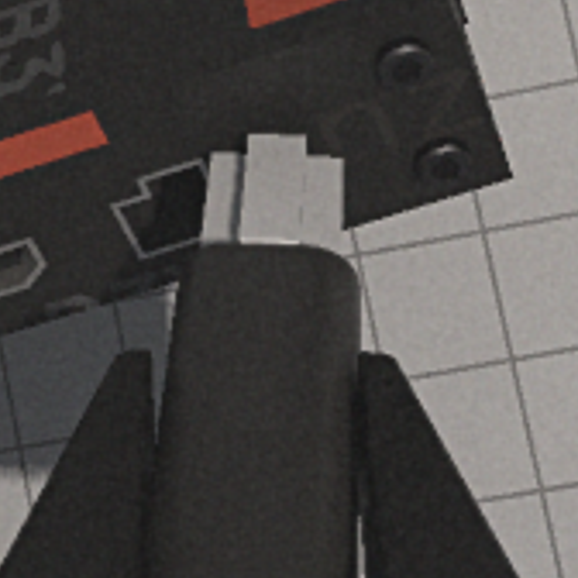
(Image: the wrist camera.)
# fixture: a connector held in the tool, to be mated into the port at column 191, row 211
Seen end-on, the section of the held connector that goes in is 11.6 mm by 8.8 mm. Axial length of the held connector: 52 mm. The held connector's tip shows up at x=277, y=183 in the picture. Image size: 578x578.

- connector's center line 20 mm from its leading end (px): x=266, y=335
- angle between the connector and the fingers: 4°
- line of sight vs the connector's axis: 37°
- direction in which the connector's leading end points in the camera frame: [0.11, -0.46, 0.88]
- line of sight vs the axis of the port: 47°
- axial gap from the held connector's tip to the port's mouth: 3.4 mm
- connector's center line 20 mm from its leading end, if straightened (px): x=310, y=362
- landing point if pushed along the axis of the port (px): x=272, y=156

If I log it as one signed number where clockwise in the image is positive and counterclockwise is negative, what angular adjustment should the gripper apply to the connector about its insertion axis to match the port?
-18°

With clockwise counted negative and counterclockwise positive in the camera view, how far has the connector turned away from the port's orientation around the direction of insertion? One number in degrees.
-18°

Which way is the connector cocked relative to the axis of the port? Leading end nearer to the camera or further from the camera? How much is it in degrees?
further, 10°

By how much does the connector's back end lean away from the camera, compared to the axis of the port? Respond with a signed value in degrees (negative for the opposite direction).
-10

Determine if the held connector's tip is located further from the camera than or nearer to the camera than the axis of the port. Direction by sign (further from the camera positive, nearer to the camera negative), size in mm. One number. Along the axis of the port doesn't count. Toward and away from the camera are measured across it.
-5.5

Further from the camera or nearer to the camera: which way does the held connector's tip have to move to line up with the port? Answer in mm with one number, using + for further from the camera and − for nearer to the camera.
5.5
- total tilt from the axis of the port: 14°
